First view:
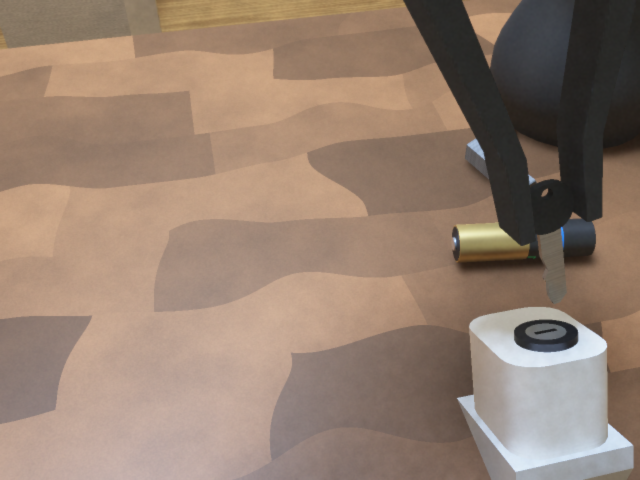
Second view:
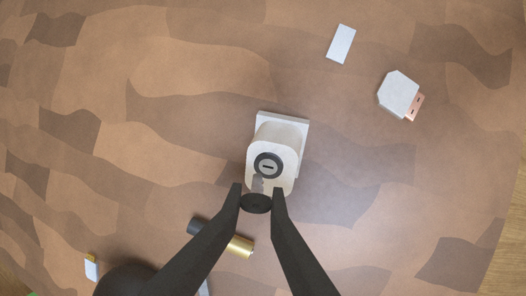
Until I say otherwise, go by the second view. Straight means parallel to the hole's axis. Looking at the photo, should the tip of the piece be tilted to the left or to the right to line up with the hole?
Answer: To the right.
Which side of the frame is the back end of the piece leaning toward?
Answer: Right
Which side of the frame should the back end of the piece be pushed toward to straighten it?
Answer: Left
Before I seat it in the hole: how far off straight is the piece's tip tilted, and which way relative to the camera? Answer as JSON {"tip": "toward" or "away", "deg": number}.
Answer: {"tip": "away", "deg": 13}
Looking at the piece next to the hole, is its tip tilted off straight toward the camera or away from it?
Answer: Its tip is tilted off away from the camera.
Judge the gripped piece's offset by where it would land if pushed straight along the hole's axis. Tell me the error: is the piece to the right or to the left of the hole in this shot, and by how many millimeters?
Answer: To the left, 4 millimeters
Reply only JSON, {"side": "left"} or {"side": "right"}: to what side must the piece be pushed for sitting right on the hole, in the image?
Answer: {"side": "right"}
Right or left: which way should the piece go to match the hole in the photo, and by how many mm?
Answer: Right, 4 mm
